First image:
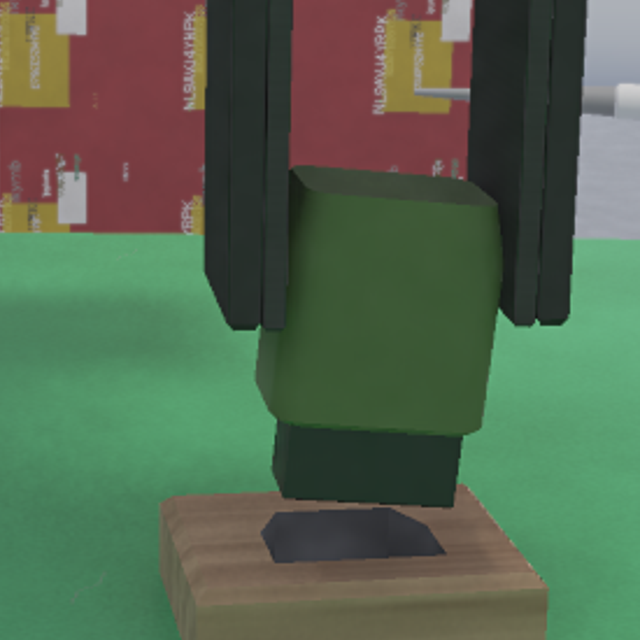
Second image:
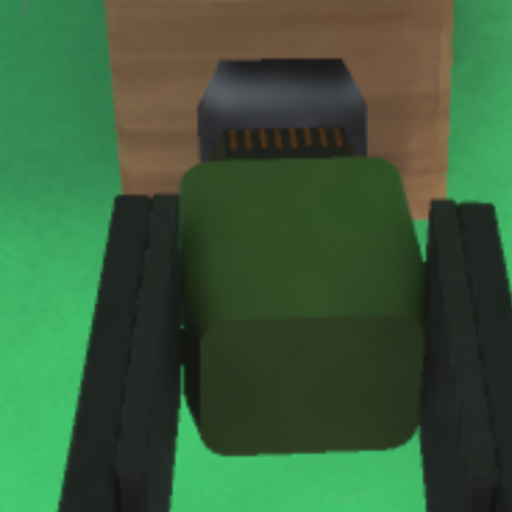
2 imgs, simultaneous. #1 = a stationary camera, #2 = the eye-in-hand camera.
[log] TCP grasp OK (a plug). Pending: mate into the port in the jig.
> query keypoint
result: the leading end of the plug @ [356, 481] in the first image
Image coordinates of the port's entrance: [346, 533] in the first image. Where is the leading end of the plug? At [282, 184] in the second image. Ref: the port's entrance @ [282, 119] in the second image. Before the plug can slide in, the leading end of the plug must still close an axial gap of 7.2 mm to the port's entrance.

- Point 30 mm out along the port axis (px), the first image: [355, 260]
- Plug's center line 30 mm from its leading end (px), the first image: [390, 199]
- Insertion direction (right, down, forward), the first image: [-0.02, 0.97, 0.25]
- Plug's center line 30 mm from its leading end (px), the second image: [309, 375]
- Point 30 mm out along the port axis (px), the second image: [279, 293]
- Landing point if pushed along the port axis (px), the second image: [283, 147]
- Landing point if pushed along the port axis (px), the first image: [354, 545]
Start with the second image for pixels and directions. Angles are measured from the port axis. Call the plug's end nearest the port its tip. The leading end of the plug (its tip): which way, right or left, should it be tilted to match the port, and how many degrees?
Right, 5°
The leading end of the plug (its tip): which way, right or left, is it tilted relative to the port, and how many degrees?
Left, 5°
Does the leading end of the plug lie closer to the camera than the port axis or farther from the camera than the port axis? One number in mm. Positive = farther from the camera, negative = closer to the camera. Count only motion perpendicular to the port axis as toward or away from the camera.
+3.6
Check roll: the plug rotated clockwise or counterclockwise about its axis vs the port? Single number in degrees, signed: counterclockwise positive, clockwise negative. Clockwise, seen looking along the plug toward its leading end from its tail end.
-2
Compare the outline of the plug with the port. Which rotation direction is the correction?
Counterclockwise
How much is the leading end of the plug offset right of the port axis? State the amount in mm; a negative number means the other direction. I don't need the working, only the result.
+0.1
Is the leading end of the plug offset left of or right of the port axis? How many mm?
Right, 0.1 mm
